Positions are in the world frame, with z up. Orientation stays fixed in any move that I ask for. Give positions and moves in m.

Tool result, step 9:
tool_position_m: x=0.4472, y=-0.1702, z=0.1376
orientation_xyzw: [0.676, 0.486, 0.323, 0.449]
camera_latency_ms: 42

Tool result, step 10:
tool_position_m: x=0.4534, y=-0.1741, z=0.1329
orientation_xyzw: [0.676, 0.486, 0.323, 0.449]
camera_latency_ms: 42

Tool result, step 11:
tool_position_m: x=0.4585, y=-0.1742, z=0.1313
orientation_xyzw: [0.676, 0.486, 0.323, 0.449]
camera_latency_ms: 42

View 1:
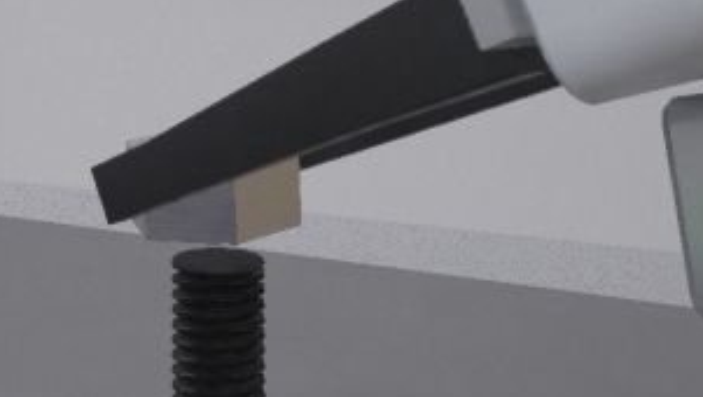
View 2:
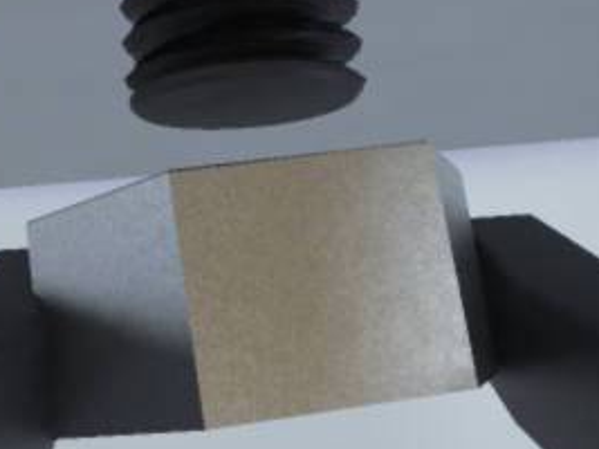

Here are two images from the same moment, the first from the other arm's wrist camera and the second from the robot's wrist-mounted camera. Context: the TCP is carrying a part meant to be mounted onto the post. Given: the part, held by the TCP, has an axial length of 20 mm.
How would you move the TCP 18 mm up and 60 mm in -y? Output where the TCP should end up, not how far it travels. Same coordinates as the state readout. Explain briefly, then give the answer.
Now at x=0.4585, y=-0.1742, z=0.1313
Move by x=0.0000, y=-0.0600, z=0.0180
x: 0.4585 + 0.0000 = 0.4585
y: -0.1742 - 0.0600 = -0.2342
z: 0.1313 + 0.0180 = 0.1493
So: x=0.4585, y=-0.2342, z=0.1493
